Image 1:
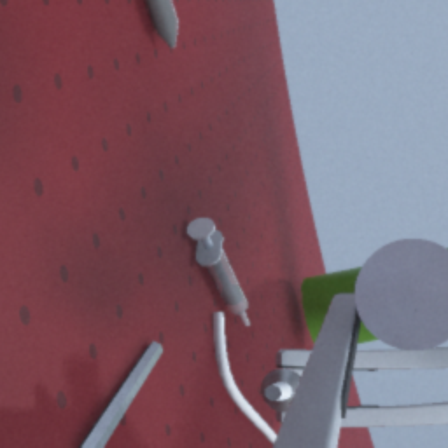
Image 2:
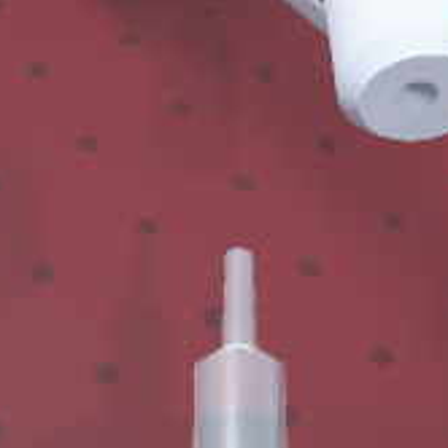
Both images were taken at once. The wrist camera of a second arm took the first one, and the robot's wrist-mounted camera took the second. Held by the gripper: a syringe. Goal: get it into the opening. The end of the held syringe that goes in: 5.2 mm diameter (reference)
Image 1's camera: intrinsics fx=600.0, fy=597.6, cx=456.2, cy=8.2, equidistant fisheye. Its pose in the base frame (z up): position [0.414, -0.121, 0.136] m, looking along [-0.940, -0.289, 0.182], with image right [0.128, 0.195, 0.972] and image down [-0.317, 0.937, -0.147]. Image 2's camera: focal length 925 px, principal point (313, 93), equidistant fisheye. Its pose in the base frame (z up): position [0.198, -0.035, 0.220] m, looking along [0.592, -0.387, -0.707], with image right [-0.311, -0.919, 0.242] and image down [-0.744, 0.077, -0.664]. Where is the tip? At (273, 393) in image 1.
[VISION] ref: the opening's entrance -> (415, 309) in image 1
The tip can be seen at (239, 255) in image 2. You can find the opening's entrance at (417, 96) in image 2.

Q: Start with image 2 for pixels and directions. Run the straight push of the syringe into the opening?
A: Not yet. Swing the syringe's rear end 3° to the right and 3° nearer to the camera, pivoting on its tip. Shift the syringe 27.2 mm to the right and 31.9 mm nearer to the camera. Then push it straight in.
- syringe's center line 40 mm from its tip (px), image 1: (293, 388)
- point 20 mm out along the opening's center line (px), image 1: (414, 313)
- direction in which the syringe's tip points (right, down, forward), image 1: [0.13, -0.56, -0.82]
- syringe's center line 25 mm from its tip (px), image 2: (239, 407)
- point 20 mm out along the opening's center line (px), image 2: (445, 225)
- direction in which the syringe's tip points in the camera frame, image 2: [-0.04, -0.78, 0.63]
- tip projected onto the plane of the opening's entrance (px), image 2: (239, 252)
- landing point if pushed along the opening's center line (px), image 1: (272, 393)

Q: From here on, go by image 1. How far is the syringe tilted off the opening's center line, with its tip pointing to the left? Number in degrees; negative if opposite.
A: -4

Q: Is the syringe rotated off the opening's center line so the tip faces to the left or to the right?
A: right
